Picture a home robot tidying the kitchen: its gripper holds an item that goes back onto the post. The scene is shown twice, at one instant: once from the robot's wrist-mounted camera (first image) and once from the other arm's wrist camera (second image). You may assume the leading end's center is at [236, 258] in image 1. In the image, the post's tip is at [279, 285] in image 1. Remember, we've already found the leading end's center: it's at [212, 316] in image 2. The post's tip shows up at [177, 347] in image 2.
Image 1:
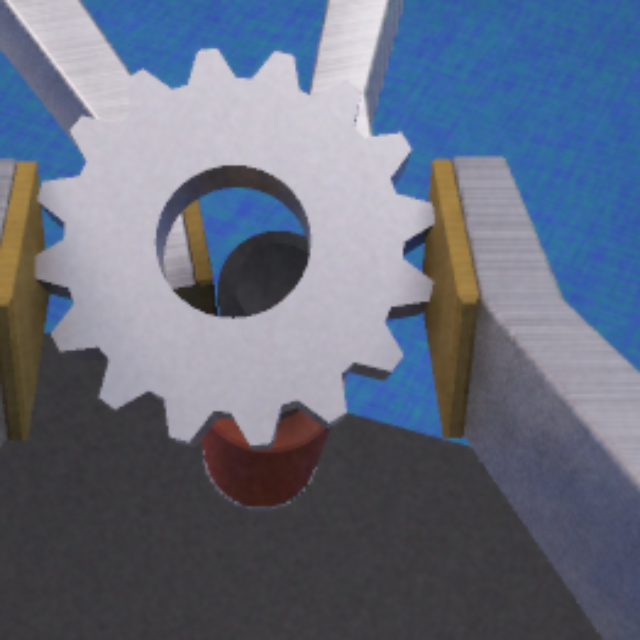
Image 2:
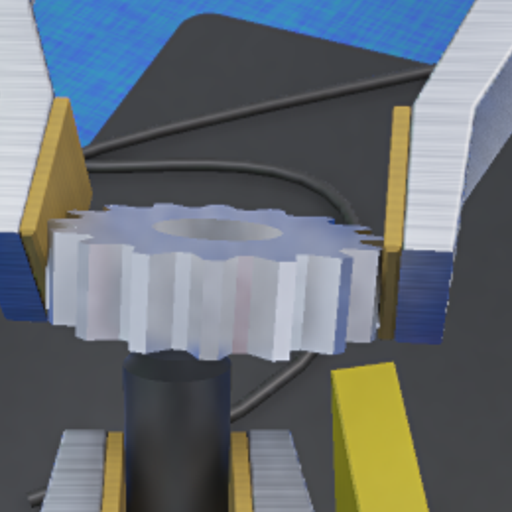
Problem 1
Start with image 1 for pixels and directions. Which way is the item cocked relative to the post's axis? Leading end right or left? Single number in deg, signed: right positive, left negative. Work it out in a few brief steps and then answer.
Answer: Leading end at [236, 258]
10 mm back along its center line: [233, 241]
If it were straight, that would be at [236, 232]
The difference has a component of 3.3 px left
At about 10.16 px/mm, that's 3.3 / 10.16 = 0.3 mm
Its tail end leans asin(0.3 / 10) = 2° that way, so its leading end points right
Answer: +2

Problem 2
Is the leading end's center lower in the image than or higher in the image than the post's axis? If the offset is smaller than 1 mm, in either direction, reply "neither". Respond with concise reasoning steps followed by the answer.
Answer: Leading end at [236, 258], post at [279, 285]
Gap along the axis ≈ 4.8 mm
Pushed straight on, it lands at [236, 270]
Its miss has a component of 15.5 px up in the image
Scale that way ≈ 9.02 px/mm
Offset = 15.5 / 9.02 = 1.7 mm
Answer: Higher

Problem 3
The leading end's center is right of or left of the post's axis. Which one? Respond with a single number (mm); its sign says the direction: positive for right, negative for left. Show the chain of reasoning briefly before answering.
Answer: Leading end at [236, 258], post at [279, 285]
Gap along the axis ≈ 4.8 mm
Pushed straight on, it lands at [236, 270]
Its miss has a component of 42.6 px left
Scale that way ≈ 9.29 px/mm
Offset = 42.6 / 9.29 = 4.6 mm
Answer: -4.6

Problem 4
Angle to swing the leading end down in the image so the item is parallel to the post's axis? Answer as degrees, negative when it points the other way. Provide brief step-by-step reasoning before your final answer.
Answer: Leading end at [236, 258]
10 mm back along its center line: [233, 241]
If it were straight, that would be at [236, 232]
The difference has a component of 8.6 px down in the image
At about 9.77 px/mm, that's 8.6 / 9.77 = 0.9 mm
Its tail end leans asin(0.9 / 10) = 5° that way, so its leading end points up in the image
Answer: +5

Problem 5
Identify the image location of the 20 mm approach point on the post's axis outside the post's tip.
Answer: [285, 235]

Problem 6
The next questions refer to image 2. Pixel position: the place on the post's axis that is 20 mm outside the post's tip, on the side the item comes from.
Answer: [177, 186]

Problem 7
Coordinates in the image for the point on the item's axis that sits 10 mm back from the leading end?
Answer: [217, 233]

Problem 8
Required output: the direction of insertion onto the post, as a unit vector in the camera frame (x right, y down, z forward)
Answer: [0.00, 0.92, 0.38]

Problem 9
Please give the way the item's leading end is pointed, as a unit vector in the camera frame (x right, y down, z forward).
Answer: [-0.05, 0.95, 0.31]

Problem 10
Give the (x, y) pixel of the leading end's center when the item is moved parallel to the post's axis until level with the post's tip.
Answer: [211, 354]

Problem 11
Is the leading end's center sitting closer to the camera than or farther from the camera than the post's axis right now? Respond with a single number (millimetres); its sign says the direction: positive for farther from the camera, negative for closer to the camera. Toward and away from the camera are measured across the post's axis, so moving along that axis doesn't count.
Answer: -2.5

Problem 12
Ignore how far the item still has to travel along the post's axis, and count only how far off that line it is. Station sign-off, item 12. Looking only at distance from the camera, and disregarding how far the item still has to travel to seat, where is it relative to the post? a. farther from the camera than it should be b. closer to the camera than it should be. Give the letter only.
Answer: b
